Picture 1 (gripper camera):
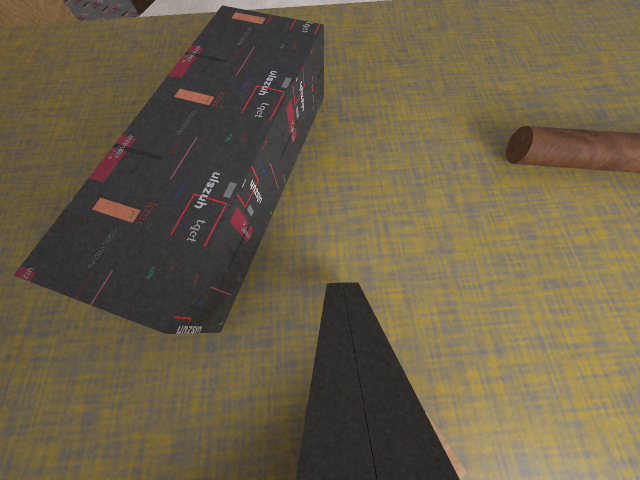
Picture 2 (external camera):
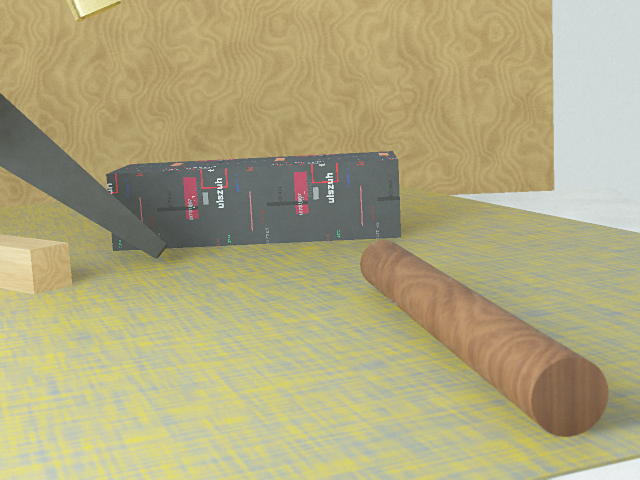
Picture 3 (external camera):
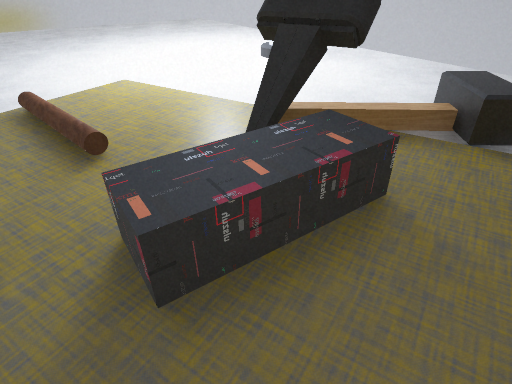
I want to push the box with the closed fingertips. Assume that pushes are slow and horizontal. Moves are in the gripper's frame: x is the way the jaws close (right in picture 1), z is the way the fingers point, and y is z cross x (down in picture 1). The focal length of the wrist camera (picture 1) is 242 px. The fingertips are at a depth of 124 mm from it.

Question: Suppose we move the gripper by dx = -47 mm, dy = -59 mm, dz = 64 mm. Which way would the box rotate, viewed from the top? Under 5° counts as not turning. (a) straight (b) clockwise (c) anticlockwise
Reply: c

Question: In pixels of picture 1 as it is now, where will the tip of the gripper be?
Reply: (260, 154)

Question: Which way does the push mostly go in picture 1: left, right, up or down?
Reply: up

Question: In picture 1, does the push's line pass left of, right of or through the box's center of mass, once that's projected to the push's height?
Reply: Right of it

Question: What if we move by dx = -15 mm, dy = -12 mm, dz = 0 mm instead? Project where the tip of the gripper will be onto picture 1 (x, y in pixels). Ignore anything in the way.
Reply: (312, 270)
